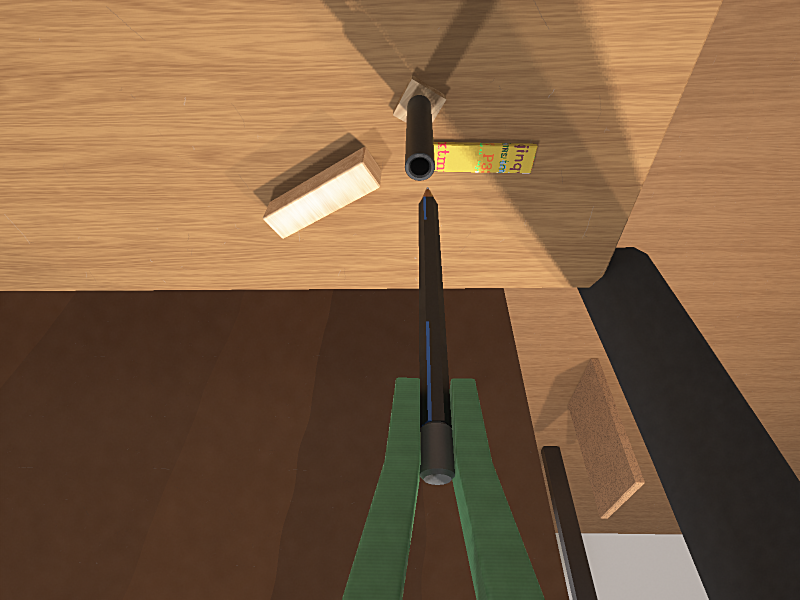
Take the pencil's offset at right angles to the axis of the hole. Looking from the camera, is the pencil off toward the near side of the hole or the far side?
Far side

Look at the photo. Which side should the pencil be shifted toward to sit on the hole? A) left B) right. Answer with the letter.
A

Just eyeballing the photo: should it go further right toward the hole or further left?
It should go further left.
